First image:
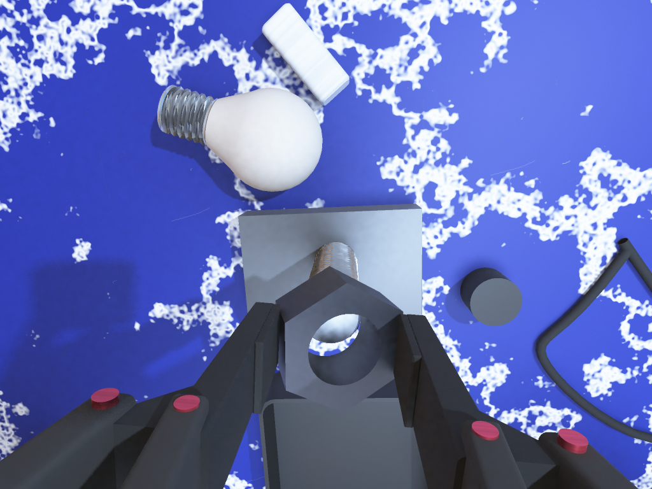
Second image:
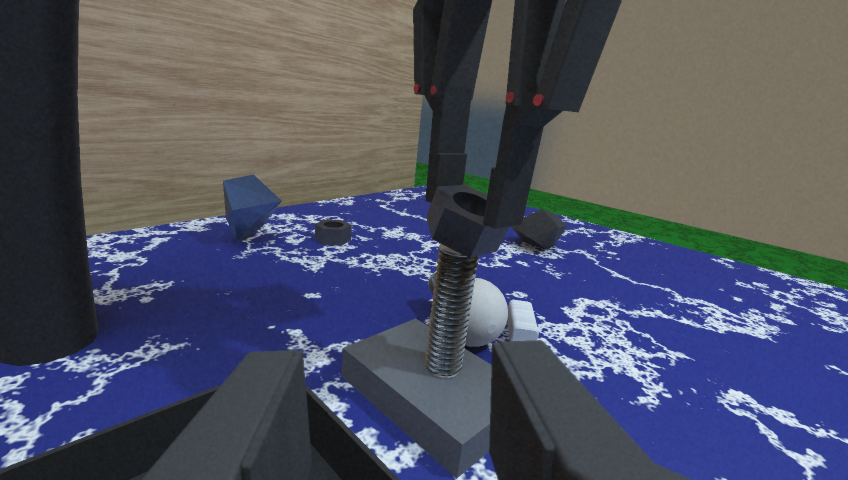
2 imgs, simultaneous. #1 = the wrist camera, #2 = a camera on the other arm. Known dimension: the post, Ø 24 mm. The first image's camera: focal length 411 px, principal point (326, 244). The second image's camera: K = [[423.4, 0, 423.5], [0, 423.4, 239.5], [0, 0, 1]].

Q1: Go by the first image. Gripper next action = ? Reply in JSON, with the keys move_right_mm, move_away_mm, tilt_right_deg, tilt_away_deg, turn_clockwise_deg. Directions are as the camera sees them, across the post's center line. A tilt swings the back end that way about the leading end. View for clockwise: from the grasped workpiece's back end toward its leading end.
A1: {"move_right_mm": 0.0, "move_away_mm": -0.1, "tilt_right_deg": -18, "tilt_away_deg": 2, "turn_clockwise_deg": 0}
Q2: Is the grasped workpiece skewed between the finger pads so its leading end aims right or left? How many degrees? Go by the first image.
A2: 18 deg left
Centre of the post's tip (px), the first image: (329, 316)
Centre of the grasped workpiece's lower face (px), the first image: (328, 325)
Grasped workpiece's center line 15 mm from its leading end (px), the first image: (340, 342)
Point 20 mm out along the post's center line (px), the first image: (327, 339)
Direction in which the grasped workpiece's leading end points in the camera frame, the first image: [-0.26, -0.21, 0.94]
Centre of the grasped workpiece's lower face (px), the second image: (460, 234)
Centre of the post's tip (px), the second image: (459, 247)
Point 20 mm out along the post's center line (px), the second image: (463, 213)
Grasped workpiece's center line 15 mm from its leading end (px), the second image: (470, 212)
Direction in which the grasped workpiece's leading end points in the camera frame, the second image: [-0.31, 0.80, 0.52]
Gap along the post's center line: 7.8 mm
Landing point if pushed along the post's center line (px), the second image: (459, 247)
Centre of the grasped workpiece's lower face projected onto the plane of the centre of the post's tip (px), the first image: (329, 316)
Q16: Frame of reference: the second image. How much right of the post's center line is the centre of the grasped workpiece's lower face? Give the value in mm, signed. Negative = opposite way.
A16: -0.1
